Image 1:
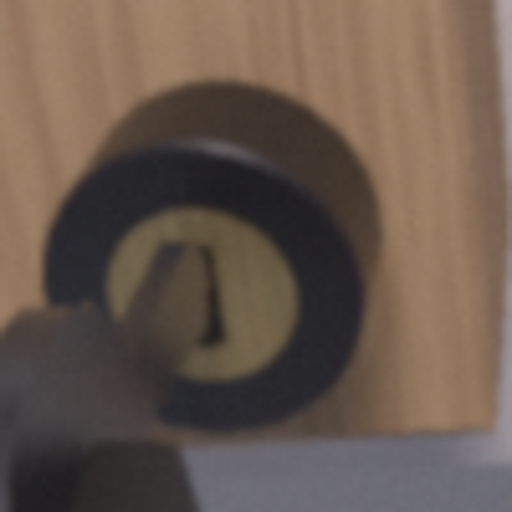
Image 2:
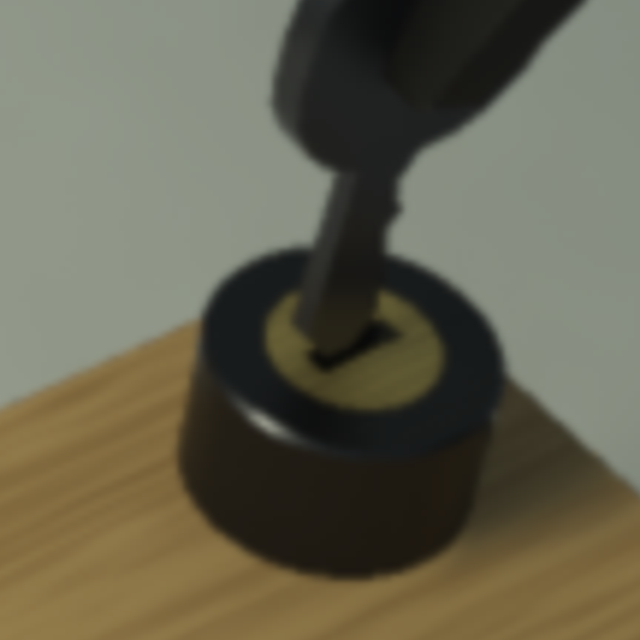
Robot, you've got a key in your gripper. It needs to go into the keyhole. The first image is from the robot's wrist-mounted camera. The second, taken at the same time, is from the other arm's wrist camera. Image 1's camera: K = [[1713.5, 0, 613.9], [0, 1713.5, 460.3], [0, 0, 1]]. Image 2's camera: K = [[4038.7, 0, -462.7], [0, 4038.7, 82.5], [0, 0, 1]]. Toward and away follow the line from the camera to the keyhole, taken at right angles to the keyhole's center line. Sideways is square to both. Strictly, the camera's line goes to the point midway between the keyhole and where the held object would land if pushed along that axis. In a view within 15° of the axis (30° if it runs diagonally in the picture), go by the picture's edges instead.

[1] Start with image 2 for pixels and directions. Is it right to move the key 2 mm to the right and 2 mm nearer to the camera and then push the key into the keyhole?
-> No. That move goes the wrong way. Swing the key's tail end 3° to the left, pivoting on its tip. Move the key 2 mm to the right and 2 mm further from the camera. Then push it straight in.

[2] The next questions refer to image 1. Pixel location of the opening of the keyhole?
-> (202, 296)

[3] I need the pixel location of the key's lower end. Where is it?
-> (192, 269)

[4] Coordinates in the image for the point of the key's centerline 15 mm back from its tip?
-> (144, 376)

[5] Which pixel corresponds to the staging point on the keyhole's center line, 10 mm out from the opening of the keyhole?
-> (175, 358)

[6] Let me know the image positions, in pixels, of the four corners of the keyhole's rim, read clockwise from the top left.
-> (174, 246), (211, 244), (229, 346), (194, 347)

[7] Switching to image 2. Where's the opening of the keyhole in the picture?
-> (353, 345)

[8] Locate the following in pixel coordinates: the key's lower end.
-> (328, 343)

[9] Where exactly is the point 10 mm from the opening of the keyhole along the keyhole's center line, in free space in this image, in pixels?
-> (375, 252)

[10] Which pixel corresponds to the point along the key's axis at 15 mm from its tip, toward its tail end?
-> (372, 201)

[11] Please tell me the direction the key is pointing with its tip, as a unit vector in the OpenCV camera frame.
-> [-0.09, 0.75, 0.65]

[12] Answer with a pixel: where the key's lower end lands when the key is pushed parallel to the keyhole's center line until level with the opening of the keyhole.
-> (324, 358)

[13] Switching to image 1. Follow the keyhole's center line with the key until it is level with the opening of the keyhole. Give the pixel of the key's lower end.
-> (196, 260)
